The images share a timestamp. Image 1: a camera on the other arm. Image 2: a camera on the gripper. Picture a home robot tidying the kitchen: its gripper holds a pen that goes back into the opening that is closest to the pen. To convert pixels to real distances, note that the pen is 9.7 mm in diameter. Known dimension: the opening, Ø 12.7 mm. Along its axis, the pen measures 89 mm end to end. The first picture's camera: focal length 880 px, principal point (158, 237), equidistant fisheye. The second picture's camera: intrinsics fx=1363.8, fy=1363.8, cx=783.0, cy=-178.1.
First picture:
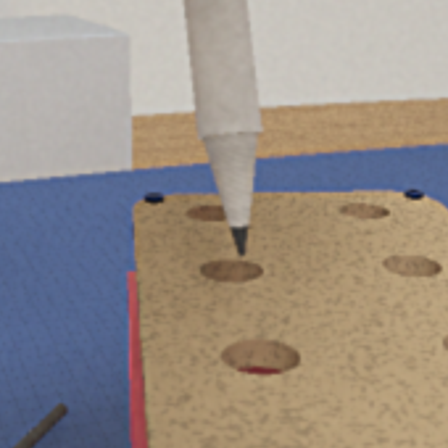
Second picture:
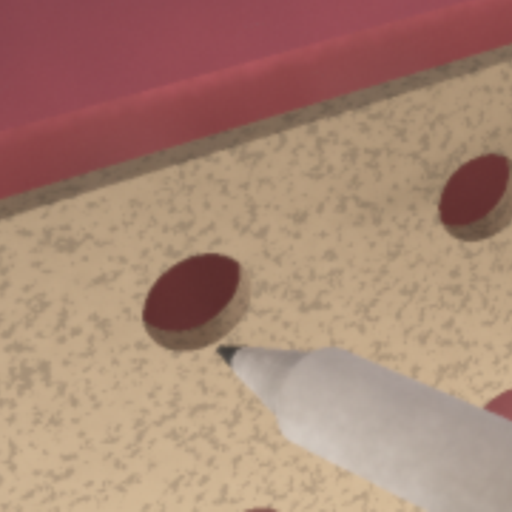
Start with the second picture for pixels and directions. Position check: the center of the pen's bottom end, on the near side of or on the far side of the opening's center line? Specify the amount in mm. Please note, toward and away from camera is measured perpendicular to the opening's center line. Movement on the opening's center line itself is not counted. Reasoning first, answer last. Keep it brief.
The second picture: leading end at (220, 349), opening at (198, 302)
The first picture: leading end at (242, 256), opening at (260, 356)
Let g be the gap along the axis, d the offset away from the second picture's camera, and s the offset to the right in the second picture
s ≈ -0.2 mm
In the second picture it looks 5.8 mm out along the axis: 0.52 g + 0.85 d = 5.8
In the first picture it looks 14.8 mm out along the axis: 0.89 g + 0.18 d + 0.41 s = 14.8
Solving: g = 17.5 mm, d = -3.9 mm
Final answer: near side, 3.9 mm
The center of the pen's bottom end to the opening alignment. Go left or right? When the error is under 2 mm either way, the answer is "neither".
neither
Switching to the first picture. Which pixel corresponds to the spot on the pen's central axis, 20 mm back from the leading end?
(228, 123)
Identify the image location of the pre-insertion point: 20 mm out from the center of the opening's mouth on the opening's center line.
(266, 237)
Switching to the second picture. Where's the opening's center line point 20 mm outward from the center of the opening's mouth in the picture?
(242, 385)
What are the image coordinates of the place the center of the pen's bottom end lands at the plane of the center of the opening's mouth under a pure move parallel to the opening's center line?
(183, 279)
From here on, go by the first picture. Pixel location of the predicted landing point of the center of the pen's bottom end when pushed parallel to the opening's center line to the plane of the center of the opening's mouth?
(238, 360)
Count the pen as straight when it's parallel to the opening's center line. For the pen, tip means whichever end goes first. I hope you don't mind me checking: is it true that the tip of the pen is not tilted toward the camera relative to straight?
No
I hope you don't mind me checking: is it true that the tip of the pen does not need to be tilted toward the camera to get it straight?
Yes
